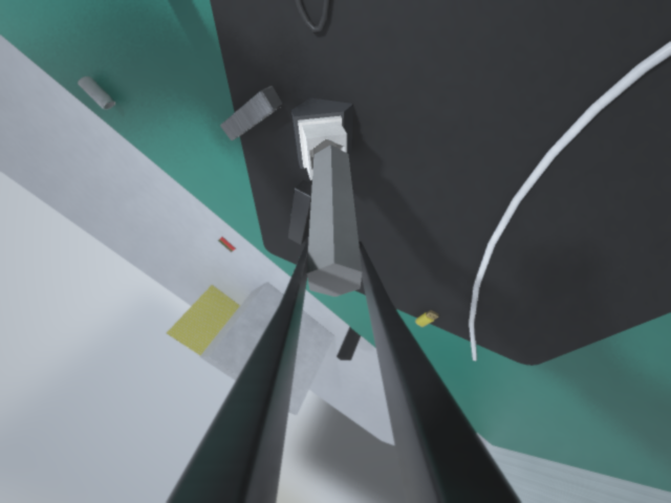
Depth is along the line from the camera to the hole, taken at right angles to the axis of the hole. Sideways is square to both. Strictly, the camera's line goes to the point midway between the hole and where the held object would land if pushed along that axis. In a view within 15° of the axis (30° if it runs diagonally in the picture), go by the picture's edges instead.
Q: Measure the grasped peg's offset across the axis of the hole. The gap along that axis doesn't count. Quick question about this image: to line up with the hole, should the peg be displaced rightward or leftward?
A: It should be displaced leftward.
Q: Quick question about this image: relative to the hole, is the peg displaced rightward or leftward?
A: It's displaced rightward.
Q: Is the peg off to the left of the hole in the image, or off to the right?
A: It's off to the right.
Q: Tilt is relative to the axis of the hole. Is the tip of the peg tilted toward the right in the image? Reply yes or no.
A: yes
